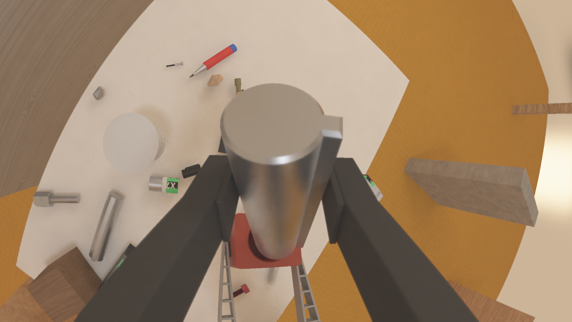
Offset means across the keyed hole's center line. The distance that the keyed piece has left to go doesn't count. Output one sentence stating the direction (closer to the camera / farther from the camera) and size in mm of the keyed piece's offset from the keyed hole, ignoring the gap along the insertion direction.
The keyed piece is 3 mm farther from the camera.

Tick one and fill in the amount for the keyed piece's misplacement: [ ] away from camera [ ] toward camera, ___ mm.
Away from camera, 3 mm

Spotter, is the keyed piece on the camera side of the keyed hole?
No

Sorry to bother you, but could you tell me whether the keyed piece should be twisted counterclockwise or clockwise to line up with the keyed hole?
Counterclockwise

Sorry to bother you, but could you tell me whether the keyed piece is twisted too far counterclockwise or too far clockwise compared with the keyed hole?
Clockwise

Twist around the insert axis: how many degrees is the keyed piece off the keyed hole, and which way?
13.4°, clockwise

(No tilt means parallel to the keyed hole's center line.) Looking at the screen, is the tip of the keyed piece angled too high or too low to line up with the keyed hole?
Too low

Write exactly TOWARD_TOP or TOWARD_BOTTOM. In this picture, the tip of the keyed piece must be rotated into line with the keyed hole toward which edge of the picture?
TOWARD_TOP

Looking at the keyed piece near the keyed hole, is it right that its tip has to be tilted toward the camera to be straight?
Yes
